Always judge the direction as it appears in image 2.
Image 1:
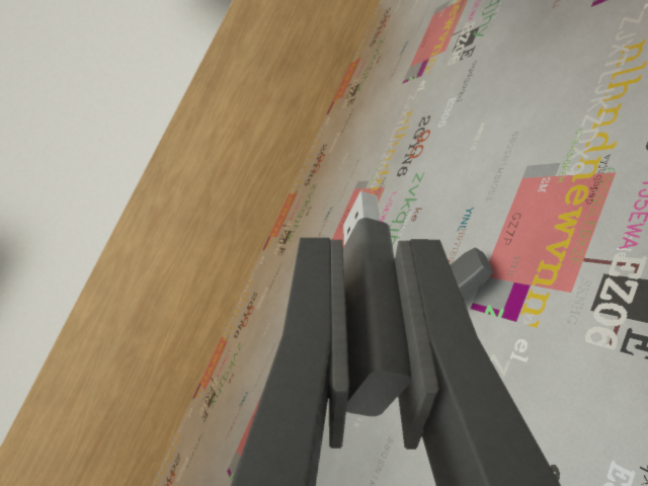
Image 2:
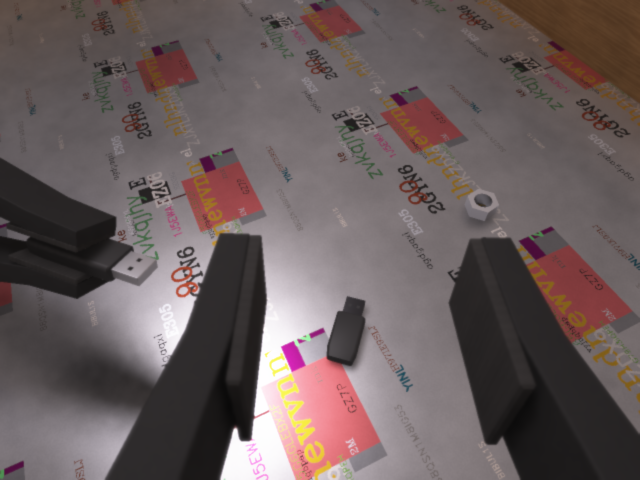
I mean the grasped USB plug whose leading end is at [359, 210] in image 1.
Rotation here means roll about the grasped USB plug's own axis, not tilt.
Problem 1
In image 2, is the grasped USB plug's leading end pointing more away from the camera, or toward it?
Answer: Toward
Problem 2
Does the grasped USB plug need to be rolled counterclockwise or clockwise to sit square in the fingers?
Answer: Clockwise
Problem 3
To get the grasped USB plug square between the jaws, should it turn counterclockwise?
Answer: No
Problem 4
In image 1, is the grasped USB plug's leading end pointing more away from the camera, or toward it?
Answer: Away
